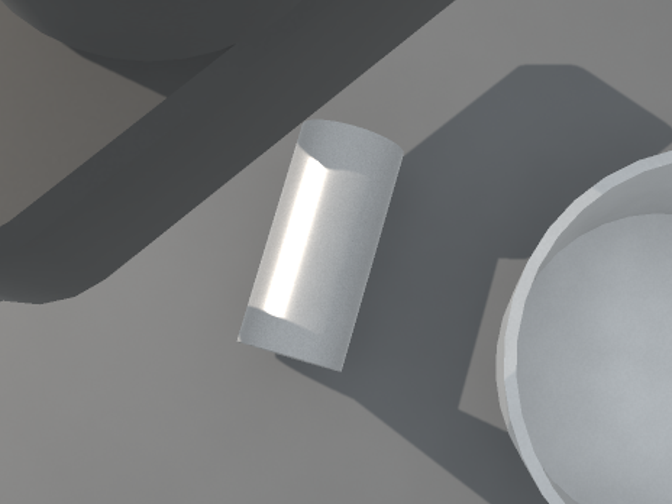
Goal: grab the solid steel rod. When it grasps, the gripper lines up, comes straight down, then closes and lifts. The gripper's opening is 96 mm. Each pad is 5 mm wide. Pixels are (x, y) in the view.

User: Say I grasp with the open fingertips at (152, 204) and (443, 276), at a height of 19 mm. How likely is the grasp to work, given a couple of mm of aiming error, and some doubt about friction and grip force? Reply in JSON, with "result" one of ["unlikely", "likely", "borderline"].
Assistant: {"result": "borderline"}
